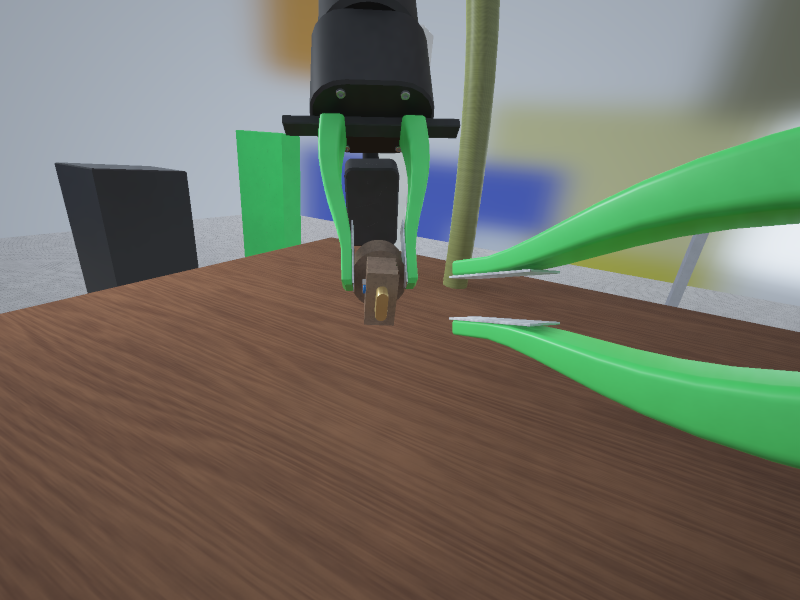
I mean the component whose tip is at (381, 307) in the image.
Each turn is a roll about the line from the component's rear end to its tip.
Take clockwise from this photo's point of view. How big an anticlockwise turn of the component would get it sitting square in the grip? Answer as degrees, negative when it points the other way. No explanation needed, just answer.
5
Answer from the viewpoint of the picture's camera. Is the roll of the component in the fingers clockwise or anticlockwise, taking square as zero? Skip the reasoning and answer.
clockwise
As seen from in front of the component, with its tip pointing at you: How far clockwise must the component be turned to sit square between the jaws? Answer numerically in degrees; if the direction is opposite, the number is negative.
-5
